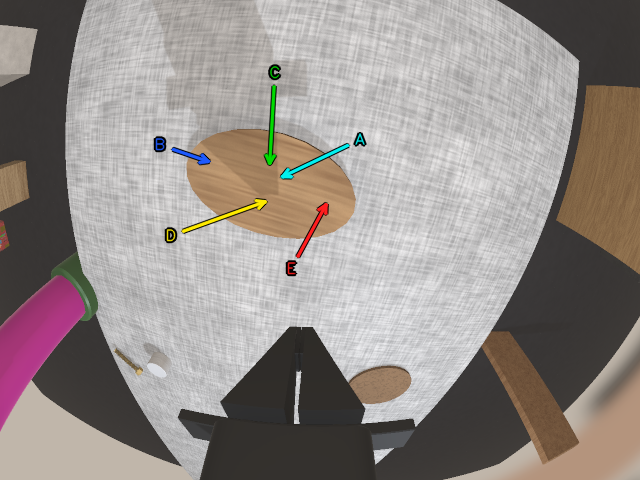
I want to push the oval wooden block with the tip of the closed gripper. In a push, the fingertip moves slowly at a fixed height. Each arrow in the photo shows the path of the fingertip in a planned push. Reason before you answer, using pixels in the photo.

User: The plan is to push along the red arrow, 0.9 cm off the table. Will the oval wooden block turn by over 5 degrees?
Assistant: Center of mass: [269, 183]
Path: [298, 256] to [326, 204]
Looking along the push, its line passes 4.8 cm right of the center of mass.
Pushing on the right turns it counterclockwise.
Answer: Yes
